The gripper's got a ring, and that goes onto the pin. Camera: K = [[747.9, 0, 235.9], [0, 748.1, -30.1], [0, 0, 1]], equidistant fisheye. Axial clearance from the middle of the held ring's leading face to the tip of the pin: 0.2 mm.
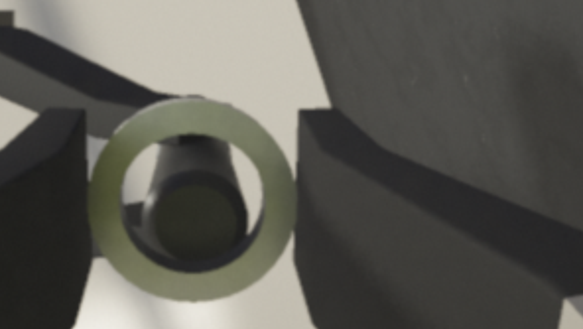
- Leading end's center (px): (192, 195)
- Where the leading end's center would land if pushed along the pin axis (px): (192, 195)
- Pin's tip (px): (195, 225)

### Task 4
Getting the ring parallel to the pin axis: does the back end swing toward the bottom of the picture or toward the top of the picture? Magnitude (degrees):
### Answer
0.0°
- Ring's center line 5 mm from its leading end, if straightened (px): (192, 203)

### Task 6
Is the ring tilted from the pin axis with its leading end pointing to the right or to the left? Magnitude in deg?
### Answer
0.0°

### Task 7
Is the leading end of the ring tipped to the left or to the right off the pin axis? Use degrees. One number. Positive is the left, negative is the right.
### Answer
0.0
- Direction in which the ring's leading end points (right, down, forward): [-0.06, 0.08, 0.99]

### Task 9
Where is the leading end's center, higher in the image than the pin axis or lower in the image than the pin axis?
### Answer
Higher
